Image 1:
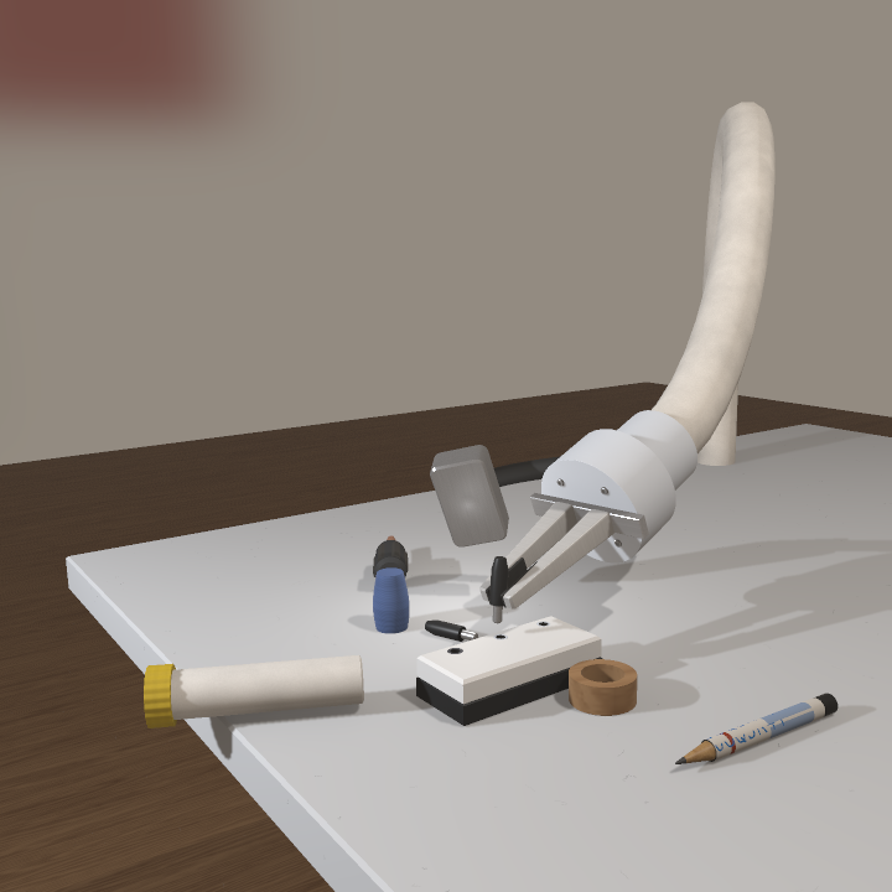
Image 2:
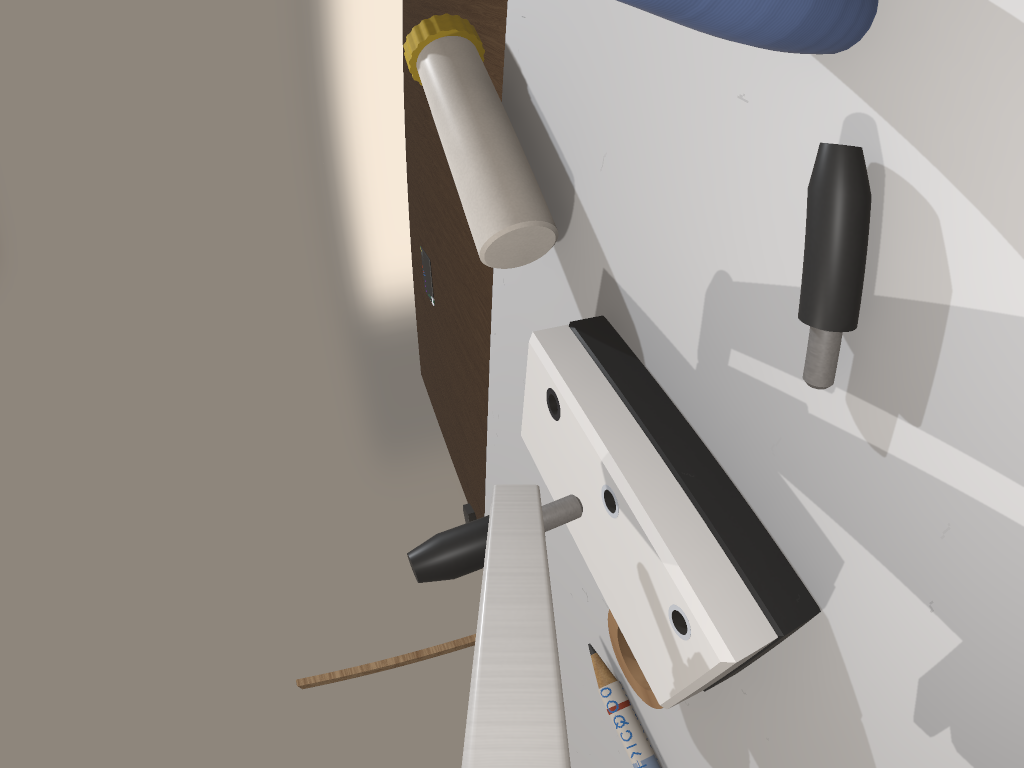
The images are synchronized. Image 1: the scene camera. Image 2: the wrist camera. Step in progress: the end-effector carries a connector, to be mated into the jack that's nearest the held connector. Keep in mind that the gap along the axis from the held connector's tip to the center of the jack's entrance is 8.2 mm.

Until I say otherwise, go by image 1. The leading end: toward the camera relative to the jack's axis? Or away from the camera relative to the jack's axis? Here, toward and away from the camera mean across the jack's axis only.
Away
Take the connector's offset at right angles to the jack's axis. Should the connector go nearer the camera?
Yes
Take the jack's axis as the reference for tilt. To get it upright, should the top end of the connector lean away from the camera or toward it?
toward
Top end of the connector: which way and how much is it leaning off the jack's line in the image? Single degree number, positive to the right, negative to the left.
4°
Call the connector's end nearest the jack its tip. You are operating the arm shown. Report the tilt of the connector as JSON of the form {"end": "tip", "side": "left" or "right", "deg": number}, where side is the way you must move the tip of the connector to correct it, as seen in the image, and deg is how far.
{"end": "tip", "side": "right", "deg": 4}
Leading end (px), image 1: [497, 622]
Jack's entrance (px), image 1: [500, 637]
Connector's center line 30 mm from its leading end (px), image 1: [499, 571]
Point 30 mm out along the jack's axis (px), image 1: [500, 587]
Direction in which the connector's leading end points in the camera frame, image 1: [-0.04, 0.99, 0.14]
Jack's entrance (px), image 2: [609, 501]
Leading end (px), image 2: [578, 504]
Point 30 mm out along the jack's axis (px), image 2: [484, 541]
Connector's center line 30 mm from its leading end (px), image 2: [450, 554]
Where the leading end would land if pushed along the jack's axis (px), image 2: [611, 493]
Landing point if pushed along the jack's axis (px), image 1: [497, 635]
